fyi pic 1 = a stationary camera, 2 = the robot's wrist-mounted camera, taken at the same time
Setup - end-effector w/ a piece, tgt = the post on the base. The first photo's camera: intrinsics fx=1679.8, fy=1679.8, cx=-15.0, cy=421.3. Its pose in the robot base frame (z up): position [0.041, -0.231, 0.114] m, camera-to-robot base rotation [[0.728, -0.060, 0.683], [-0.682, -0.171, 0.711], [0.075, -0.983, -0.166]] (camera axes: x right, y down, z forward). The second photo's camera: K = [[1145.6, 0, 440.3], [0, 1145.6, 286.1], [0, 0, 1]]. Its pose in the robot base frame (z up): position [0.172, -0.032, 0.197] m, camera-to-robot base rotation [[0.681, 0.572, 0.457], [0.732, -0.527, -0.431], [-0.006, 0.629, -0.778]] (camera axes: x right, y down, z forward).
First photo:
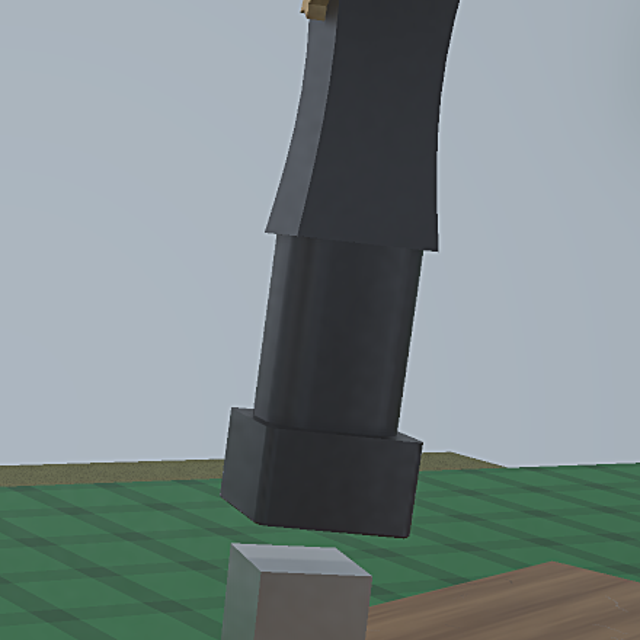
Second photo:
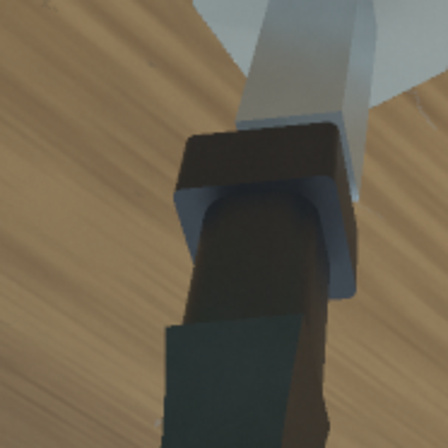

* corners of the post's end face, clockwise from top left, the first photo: [230, 543], [335, 547], [372, 576], [261, 571]

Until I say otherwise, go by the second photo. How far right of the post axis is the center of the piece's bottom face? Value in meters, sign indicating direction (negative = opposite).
-0.0024

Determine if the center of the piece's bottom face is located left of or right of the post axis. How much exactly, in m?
0.0024 m left
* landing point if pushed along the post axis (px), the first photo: [305, 564]
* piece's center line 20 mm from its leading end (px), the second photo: [262, 286]
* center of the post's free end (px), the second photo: [298, 162]

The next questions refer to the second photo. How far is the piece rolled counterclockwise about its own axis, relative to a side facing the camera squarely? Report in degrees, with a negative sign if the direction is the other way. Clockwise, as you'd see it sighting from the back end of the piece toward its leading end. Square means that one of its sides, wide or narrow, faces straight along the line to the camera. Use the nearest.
17

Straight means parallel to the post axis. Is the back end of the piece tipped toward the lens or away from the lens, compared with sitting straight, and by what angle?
Away from the lens, 2°

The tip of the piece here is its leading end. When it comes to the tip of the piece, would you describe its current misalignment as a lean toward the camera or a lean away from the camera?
Toward

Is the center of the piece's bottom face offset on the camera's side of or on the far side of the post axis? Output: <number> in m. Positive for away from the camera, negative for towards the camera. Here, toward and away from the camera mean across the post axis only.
0.0009
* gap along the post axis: 0.0063 m

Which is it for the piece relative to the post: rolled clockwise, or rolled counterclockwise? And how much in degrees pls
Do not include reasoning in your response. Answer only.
1° clockwise

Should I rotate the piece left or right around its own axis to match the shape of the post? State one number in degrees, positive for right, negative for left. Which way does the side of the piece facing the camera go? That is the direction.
-1
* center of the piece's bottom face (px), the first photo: [311, 517]
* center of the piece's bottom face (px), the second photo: [275, 189]

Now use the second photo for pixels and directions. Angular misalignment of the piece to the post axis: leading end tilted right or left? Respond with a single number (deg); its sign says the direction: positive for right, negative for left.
-3

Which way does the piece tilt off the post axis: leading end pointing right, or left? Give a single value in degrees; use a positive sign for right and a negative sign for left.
-3
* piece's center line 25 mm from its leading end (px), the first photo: [337, 325]
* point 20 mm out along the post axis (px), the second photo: [282, 248]
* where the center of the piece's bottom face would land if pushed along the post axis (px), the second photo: [280, 164]
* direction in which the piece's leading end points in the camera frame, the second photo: [-0.03, -0.66, 0.75]
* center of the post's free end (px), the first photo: [299, 559]
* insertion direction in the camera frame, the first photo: [-0.07, 0.98, 0.17]
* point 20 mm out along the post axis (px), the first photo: [315, 409]

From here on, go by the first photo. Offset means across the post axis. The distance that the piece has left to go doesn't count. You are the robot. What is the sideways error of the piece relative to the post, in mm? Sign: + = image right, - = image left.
+0.9 mm

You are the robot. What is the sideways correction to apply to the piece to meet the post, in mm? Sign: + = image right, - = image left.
-0.9 mm
